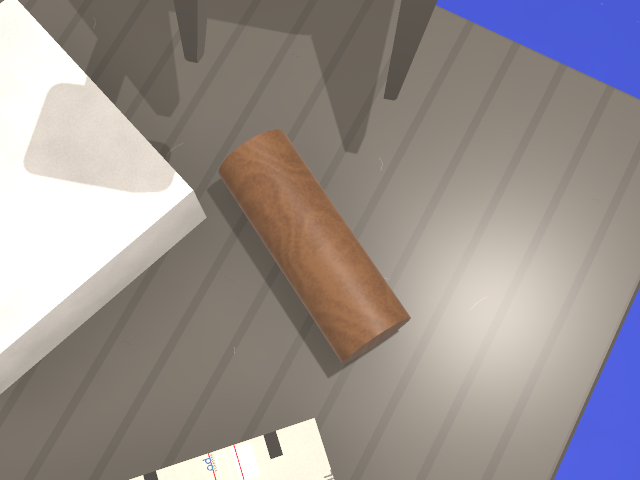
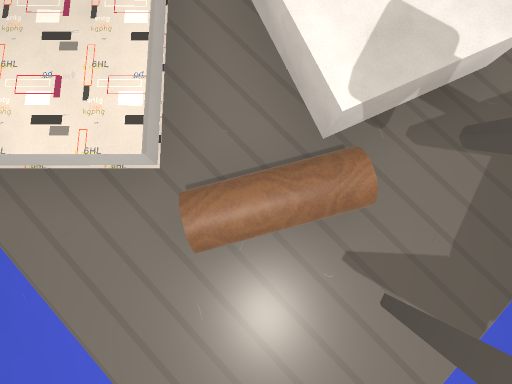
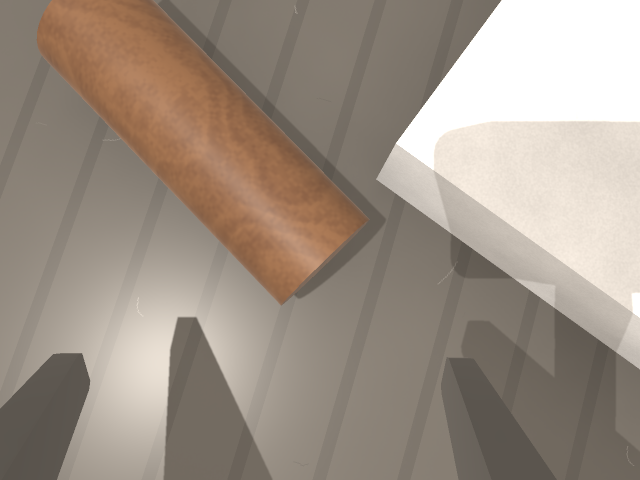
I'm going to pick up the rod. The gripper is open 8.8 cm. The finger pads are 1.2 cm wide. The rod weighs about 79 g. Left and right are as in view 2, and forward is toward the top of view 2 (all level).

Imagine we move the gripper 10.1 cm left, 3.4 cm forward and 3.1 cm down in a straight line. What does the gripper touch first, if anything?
The box
